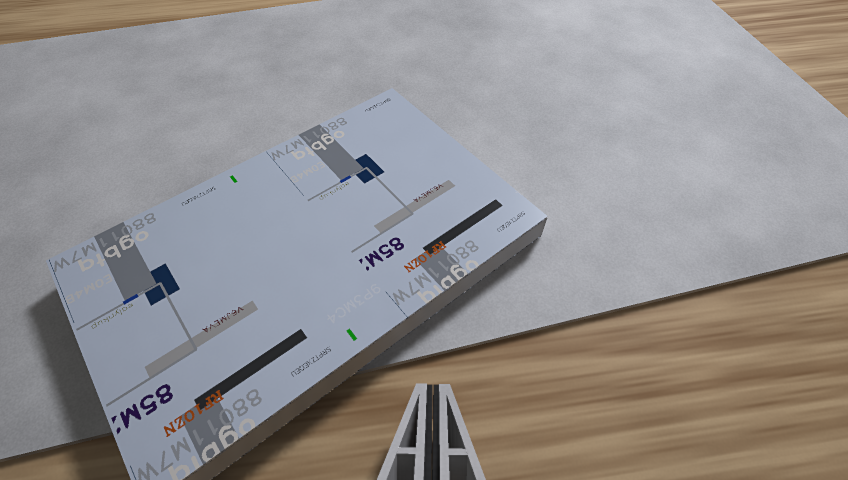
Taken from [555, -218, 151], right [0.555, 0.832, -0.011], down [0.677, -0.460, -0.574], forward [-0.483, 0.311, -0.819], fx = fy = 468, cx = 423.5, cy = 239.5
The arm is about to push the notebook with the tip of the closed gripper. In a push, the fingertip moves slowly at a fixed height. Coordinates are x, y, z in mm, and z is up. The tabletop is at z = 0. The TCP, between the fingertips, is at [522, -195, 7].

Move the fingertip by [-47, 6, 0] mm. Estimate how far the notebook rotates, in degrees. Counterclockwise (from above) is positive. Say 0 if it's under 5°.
8

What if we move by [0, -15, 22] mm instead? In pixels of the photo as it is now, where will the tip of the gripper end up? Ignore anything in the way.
[382, 415]
